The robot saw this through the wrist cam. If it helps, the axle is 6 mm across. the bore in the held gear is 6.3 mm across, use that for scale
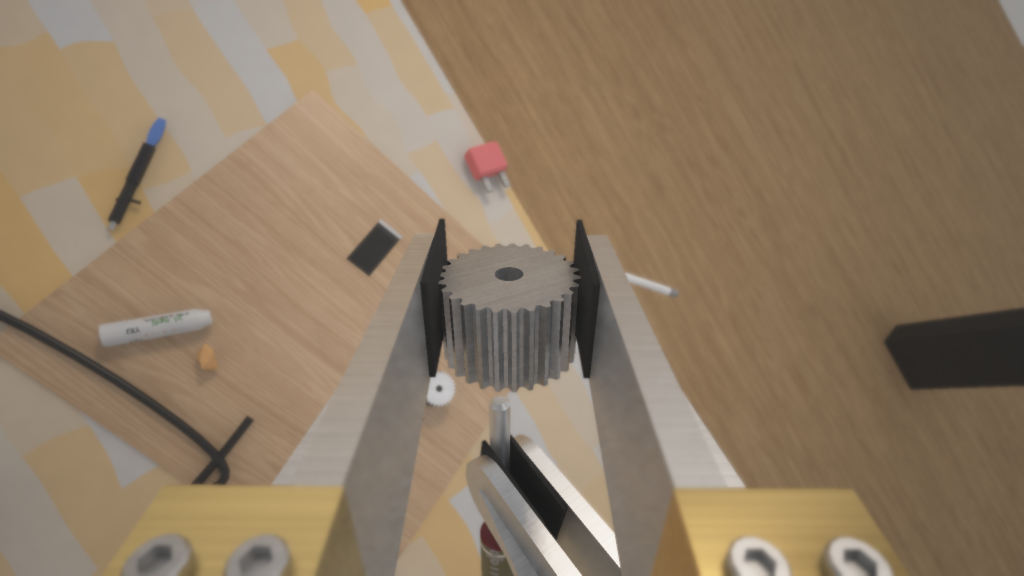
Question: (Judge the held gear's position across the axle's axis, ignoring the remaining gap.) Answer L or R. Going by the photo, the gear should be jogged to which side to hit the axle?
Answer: L
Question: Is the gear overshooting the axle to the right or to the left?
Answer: right
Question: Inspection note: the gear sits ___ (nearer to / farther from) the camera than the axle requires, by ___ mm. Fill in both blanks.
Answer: Nearer to, 9.0 mm
